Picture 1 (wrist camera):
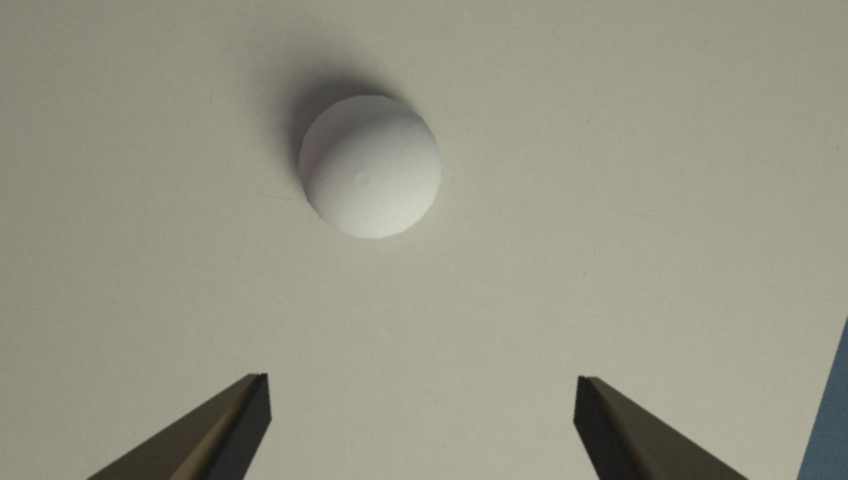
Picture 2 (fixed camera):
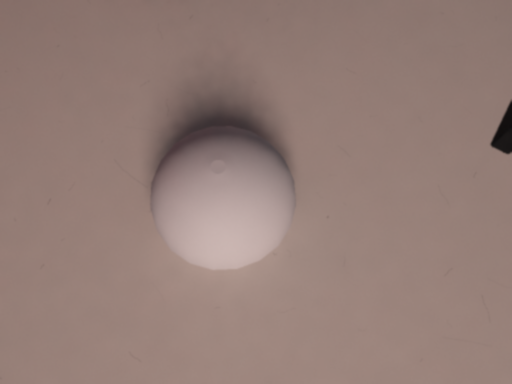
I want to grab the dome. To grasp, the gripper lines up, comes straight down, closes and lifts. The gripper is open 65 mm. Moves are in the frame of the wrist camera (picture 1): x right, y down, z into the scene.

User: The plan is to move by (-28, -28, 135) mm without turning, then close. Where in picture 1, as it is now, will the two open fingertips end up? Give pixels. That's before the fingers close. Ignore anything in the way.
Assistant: (299, 250) and (432, 252)

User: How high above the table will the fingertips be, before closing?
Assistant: 23 mm

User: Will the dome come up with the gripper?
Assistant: No.

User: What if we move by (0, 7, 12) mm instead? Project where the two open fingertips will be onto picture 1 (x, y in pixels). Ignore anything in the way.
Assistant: (286, 410) and (558, 413)

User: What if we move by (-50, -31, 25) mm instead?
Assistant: (111, 250) and (357, 252)

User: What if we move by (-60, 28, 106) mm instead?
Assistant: (208, 383) and (360, 384)

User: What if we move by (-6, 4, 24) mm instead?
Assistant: (276, 381) and (524, 383)
